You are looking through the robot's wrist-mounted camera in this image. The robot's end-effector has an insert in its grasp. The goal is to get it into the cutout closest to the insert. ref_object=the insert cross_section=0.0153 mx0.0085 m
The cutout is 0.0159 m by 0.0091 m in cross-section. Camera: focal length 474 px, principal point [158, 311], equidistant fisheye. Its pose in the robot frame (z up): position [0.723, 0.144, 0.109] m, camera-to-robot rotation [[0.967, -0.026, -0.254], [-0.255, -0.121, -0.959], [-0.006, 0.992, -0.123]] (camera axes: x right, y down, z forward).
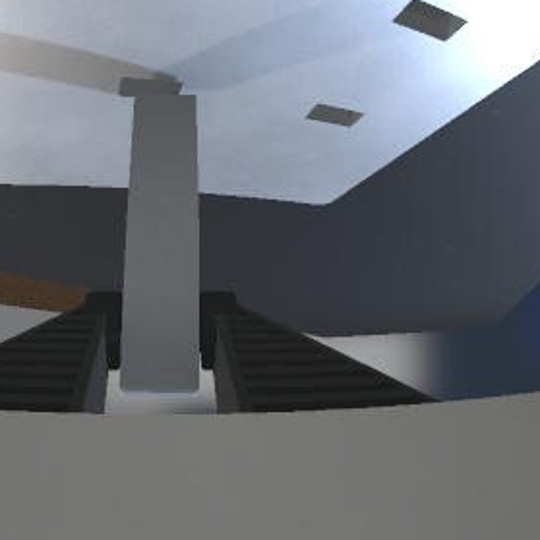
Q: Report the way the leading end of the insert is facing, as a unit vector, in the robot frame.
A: [-0.03, -0.16, -0.99]
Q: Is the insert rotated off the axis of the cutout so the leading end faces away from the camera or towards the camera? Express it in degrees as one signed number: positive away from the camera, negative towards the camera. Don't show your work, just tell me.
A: 9
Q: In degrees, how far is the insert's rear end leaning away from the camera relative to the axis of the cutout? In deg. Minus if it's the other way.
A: -9
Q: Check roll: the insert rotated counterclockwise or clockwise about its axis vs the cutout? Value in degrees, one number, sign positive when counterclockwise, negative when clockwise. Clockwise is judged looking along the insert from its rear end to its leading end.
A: 9
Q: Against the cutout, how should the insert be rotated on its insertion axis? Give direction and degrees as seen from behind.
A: Clockwise 9°
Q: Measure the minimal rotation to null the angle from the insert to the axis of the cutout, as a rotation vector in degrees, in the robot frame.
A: [9, -2, 0]
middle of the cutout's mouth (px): [150, 89]
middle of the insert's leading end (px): [165, 103]
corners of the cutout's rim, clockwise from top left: [121, 77], [183, 82], [176, 100], [118, 96]
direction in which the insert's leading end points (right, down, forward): [0.02, -0.96, 0.28]
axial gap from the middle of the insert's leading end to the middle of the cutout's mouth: 4.2 mm
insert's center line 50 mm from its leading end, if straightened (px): [164, 294]
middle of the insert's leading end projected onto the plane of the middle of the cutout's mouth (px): [165, 89]
